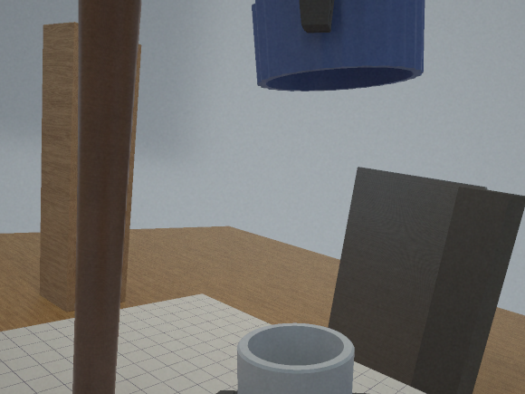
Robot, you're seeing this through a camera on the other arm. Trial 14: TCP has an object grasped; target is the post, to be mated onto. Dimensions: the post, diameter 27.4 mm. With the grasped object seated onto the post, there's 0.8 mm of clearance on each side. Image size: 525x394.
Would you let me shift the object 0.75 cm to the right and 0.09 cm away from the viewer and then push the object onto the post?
Not yet. That move goes the wrong way. Swing the object's back end 4 degrees to the right, pivoting on its leading end. Shift the object 0.75 cm to the left and 0.09 cm away from the viewer. Then slide it straight on.
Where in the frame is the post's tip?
(295, 343)
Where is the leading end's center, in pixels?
(338, 80)
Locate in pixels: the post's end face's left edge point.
(240, 341)
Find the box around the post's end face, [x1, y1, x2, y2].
[239, 323, 352, 369]
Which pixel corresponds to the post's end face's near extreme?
(292, 369)
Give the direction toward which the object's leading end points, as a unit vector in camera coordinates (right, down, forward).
[0.05, 0.96, 0.27]
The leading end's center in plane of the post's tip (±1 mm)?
No
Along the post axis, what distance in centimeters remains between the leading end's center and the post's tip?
5.71 cm
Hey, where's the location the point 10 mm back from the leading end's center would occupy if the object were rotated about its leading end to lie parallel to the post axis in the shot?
(340, 24)
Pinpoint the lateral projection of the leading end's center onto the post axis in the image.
(301, 80)
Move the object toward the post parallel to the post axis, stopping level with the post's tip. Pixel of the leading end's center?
(327, 346)
